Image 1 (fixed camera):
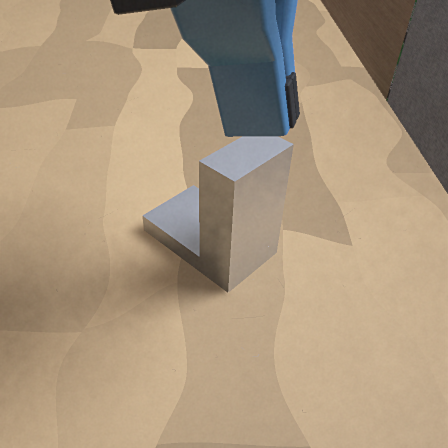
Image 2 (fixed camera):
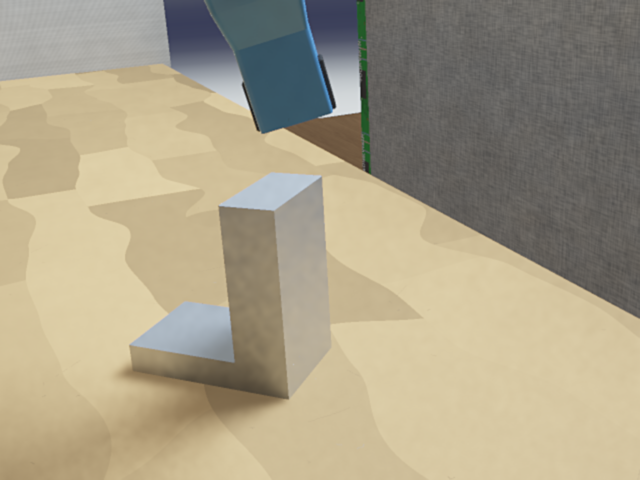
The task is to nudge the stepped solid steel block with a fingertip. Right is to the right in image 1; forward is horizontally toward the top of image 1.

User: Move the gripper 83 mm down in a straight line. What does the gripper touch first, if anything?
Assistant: The stepped solid steel block
